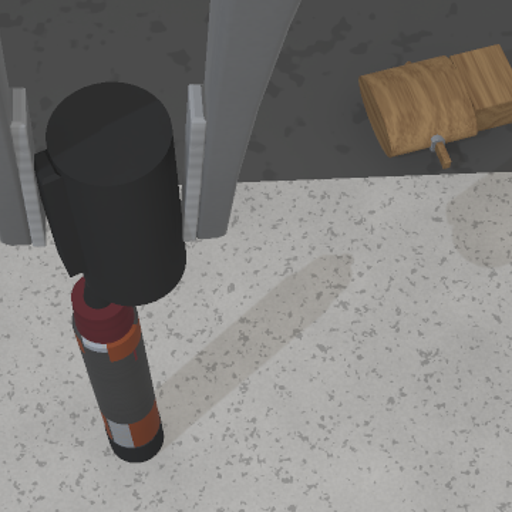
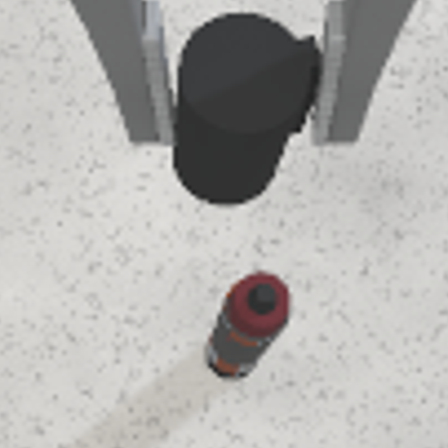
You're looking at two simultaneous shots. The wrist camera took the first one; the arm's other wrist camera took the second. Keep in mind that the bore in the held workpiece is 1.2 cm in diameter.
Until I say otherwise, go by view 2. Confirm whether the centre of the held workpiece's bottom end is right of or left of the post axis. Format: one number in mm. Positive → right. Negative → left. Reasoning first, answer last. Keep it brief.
Bottom at x=225, y=155, post at x=265, y=293
Gap along the axis ≈ 30.0 mm
Pushed straight on, it lands at x=212, y=211
Its miss has a component of 53.2 px left
Scale that way ≈ 5.9 px/mm
Offset = 53.2 / 5.9 = 9.0 mm
So: -9.0

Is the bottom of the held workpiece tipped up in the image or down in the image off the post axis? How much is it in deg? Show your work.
Bottom at x=225, y=155
30 mm back along its center line: x=243, y=74
If it were straight, that would be at x=243, y=74
The difference has a component of 0.0 px up in the image
At about 7.91 px/mm, that's 0.0 / 7.91 = 0.0 mm
Its top leans asin(0.0 / 30) = 0° that way
So: 0°

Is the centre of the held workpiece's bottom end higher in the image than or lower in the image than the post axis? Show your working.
Bottom at x=225, y=155, post at x=265, y=293
Gap along the axis ≈ 30.0 mm
Pushed straight on, it lands at x=212, y=211
Its miss has a component of 80.6 px up in the image
Scale that way ≈ 5.76 px/mm
Offset = 80.6 / 5.76 = 14.0 mm
So: Higher

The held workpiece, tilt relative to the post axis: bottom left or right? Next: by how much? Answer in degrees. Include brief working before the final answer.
Bottom at x=225, y=155
30 mm back along its center line: x=243, y=74
If it were straight, that would be at x=243, y=74
The difference has a component of 0.0 px left
At about 8.67 px/mm, that's 0.0 / 8.67 = 0.0 mm
Its top leans asin(0.0 / 30) = 0° that way
So: 0°
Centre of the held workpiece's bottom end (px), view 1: x=134, y=260
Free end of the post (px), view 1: x=94, y=280
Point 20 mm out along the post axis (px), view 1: x=78, y=219
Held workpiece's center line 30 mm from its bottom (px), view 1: x=109, y=137
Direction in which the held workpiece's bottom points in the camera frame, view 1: [0.00, 0.43, 0.90]
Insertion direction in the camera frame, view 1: [0.00, 0.43, 0.90]
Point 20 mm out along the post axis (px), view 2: x=280, y=267
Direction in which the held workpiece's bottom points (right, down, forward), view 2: [-0.09, 0.13, 0.99]
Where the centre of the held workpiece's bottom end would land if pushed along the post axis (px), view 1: x=151, y=348
